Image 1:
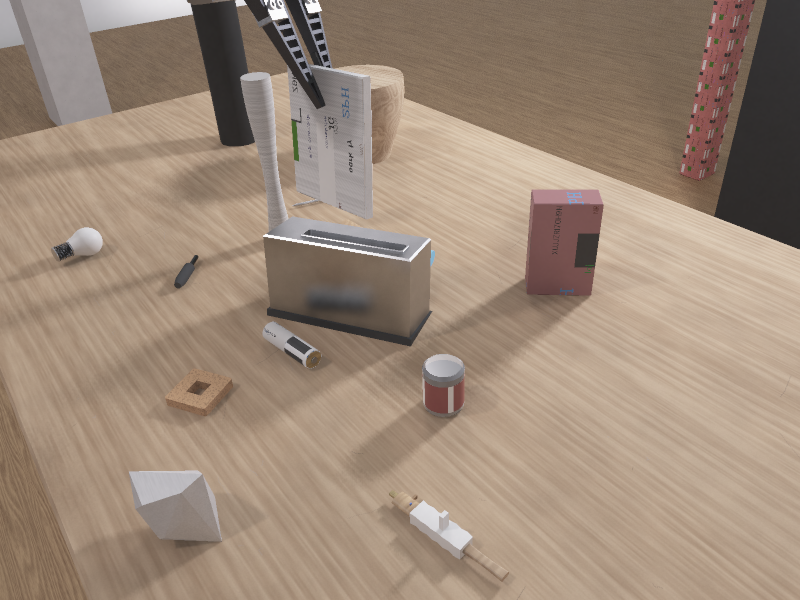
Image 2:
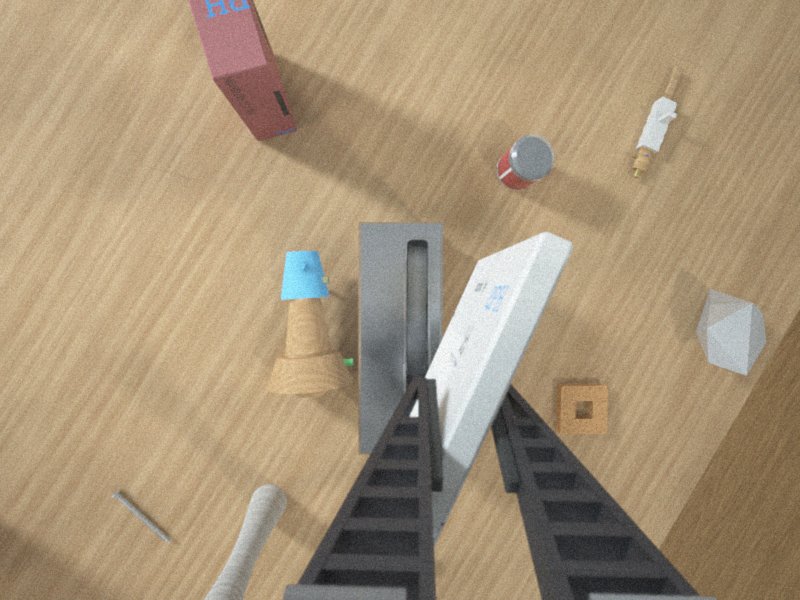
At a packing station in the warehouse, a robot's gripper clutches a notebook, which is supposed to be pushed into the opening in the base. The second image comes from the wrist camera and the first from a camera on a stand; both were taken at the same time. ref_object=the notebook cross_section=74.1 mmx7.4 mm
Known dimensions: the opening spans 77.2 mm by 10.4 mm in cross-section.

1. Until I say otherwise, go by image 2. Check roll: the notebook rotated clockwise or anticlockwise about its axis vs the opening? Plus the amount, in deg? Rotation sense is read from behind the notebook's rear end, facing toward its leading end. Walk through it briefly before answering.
Across its leading end, its midline runs from (413,425) to (486,264)
Matched to the opening, that would run from (448,433) to (450,256)
So it's rolled about 24° clockwise
Answer: 24 degrees clockwise
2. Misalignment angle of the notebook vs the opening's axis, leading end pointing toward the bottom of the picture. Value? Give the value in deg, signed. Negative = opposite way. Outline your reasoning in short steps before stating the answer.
Leading end at (449,345)
50 mm back along its center line: (463,367)
If it were straight, that would be at (463,367)
The difference has a component of 0.0 px toward the top of the picture
At about 3.37 px/mm, that's 0.0 / 3.37 = 0.0 mm
Its rear end leans asin(0.0 / 50) = 0° that way
Answer: 0
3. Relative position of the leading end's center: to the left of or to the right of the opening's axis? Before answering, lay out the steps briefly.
Leading end at (449,345), opening at (417,319)
Gap along the axis ≈ 30.0 mm
Pushed straight in, it lands at (444,337)
Its miss has a component of 27.3 px to the right
Scale that way ≈ 2.08 px/mm
Offset = 27.3 / 2.08 = 13.1 mm
Answer: Right
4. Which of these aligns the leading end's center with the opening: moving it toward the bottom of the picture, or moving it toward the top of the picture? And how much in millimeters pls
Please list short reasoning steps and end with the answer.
Leading end at (449,345), opening at (417,319)
Gap along the axis ≈ 30.0 mm
Pushed straight in, it lands at (444,337)
Its miss has a component of 17.1 px toward the bottom of the picture
Scale that way ≈ 2.07 px/mm
Offset = 17.1 / 2.07 = 8.3 mm
Answer: 8.3 mm up
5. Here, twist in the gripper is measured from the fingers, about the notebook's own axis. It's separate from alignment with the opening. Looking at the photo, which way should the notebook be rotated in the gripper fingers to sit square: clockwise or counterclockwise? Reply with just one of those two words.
counterclockwise
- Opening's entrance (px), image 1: (354,239)
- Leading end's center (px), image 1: (333,203)
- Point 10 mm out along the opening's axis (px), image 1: (353,226)
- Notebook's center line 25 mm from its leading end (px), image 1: (331,167)
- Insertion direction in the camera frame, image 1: [0.00, 0.88, 0.47]
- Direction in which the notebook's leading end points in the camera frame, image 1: [0.00, 0.88, 0.47]
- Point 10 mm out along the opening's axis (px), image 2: (417,321)
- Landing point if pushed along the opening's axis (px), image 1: (335,244)
